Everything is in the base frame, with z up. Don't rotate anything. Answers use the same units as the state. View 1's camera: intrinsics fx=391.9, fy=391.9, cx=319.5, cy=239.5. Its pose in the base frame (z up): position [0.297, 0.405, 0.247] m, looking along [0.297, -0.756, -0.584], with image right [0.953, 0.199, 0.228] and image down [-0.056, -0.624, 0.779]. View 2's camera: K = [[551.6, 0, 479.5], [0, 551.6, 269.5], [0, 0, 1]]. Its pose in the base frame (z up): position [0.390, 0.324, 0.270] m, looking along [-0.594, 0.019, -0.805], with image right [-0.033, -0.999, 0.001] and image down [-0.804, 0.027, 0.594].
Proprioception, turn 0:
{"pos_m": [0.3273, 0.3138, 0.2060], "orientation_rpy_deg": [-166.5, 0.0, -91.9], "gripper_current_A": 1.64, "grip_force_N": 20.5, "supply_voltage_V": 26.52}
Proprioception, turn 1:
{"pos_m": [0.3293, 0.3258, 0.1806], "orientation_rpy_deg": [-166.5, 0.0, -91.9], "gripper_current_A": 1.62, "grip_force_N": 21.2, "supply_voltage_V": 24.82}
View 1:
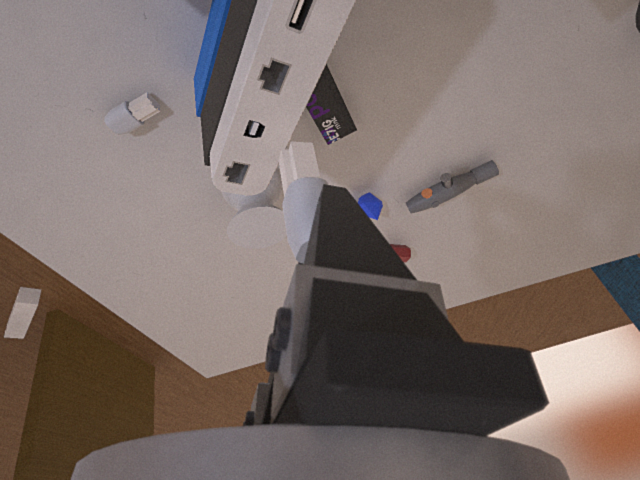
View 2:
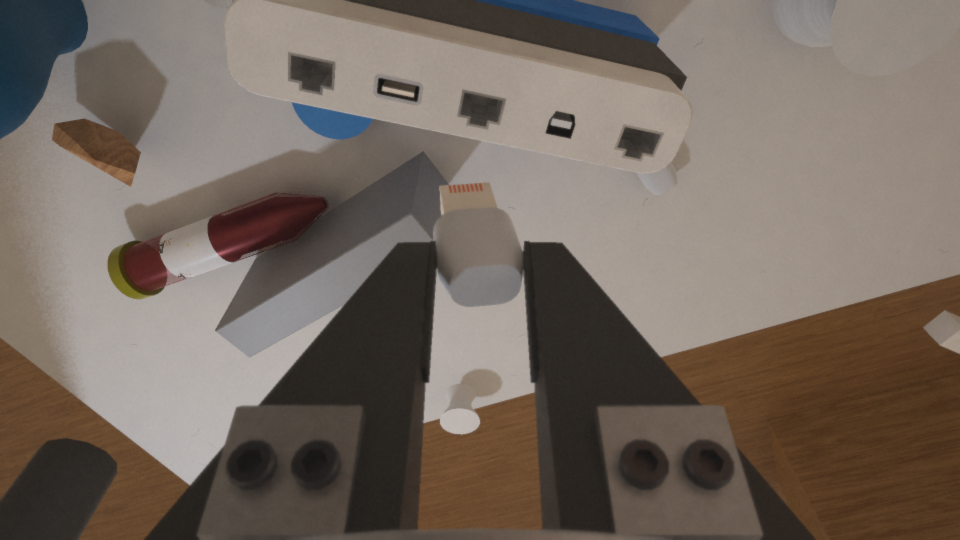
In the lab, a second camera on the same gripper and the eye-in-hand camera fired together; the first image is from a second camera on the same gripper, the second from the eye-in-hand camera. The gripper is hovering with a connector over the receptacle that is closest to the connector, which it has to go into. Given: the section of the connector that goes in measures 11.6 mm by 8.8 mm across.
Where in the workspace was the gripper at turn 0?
[0.3273, 0.3138, 0.2060]
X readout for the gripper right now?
0.3293 m
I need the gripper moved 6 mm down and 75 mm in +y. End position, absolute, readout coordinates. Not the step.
[0.3293, 0.4008, 0.1746]
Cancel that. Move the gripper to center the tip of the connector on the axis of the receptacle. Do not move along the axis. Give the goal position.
[0.3314, 0.3217, 0.1806]
